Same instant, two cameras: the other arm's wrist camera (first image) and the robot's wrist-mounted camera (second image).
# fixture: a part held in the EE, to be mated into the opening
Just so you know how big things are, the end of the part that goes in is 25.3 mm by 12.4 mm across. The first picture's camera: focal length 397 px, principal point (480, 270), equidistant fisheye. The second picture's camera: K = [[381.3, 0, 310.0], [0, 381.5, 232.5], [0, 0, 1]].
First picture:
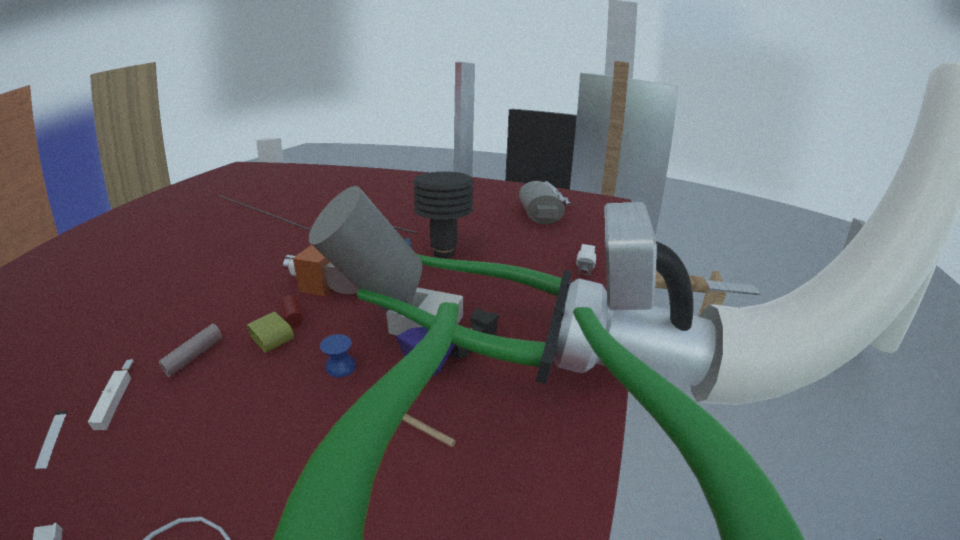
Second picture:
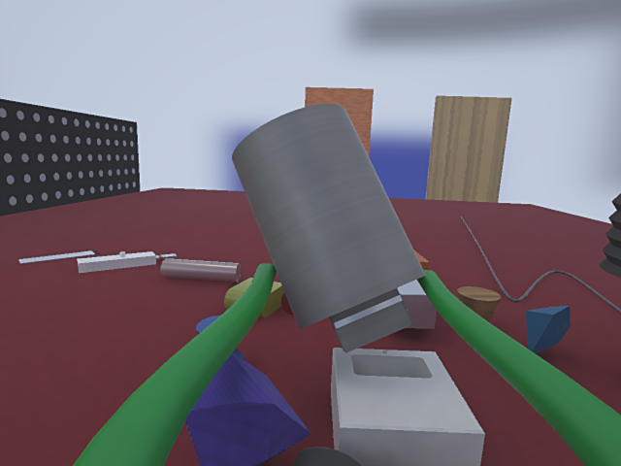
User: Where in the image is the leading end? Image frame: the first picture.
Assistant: (409, 292)
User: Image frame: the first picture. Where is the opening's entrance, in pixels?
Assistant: (413, 301)
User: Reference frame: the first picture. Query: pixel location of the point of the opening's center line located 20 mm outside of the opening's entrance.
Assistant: (411, 277)
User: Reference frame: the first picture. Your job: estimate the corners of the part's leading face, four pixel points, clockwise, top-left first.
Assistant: (407, 279), (420, 277), (411, 305), (398, 307)
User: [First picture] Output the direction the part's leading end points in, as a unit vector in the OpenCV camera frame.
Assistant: [0.46, 0.61, 0.65]
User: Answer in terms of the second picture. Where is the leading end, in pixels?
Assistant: (377, 337)
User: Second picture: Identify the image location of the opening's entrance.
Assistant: (390, 365)
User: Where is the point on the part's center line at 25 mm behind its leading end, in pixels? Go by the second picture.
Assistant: (348, 271)
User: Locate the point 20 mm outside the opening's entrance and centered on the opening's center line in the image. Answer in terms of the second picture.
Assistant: (394, 312)
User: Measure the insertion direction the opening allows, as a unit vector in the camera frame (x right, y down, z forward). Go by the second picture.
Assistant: [-0.04, 0.98, 0.20]
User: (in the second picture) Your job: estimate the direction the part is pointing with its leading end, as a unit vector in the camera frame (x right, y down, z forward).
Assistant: [0.38, 0.90, -0.21]
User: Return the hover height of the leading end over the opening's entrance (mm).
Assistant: 10
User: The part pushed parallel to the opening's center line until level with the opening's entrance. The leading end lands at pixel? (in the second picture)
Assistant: (375, 365)
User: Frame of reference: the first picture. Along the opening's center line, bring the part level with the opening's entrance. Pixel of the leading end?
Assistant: (410, 304)
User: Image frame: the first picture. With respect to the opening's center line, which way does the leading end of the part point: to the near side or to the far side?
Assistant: far side
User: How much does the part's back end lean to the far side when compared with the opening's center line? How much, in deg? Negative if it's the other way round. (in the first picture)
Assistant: -14
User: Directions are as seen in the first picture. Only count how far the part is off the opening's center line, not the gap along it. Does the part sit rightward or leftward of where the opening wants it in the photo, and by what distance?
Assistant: Leftward, 2 mm
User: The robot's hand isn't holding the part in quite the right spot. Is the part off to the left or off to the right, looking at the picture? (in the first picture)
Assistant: It's off to the left.
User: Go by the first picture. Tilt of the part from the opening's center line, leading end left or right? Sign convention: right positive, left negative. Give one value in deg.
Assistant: 32
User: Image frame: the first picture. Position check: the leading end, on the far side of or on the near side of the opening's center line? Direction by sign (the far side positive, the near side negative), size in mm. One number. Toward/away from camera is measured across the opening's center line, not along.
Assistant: -5
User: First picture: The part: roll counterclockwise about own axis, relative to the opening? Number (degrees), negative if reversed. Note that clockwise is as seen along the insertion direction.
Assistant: 0
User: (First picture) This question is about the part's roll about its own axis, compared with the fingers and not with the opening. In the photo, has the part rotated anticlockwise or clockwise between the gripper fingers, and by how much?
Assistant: It has rotated 5° clockwise between the fingers.
